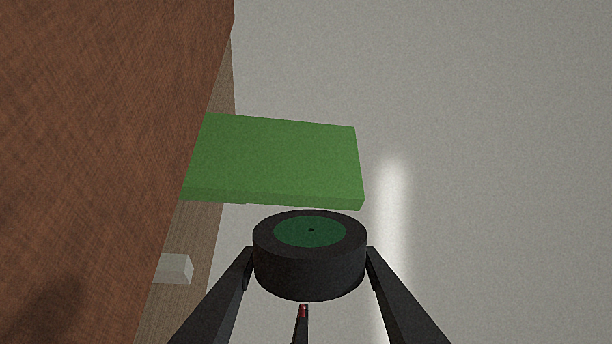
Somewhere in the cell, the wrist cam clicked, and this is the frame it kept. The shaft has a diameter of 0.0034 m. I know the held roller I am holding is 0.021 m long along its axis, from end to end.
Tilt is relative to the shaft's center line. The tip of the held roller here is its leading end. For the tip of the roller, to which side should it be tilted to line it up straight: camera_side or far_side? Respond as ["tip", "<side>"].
["tip", "far_side"]

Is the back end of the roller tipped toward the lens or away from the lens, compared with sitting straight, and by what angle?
Away from the lens, 7°

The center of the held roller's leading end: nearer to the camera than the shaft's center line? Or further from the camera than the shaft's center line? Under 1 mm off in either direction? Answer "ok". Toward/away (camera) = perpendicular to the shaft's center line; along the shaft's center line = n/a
ok

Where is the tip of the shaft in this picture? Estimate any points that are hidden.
x=302, y=305

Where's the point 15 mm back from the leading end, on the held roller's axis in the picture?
x=309, y=240

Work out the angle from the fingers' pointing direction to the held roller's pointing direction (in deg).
90

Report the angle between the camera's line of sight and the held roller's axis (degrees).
58

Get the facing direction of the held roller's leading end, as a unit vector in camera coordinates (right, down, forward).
[0.00, 0.97, 0.25]

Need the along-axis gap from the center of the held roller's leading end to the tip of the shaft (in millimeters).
25.8

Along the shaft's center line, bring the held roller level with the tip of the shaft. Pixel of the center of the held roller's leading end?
x=305, y=305
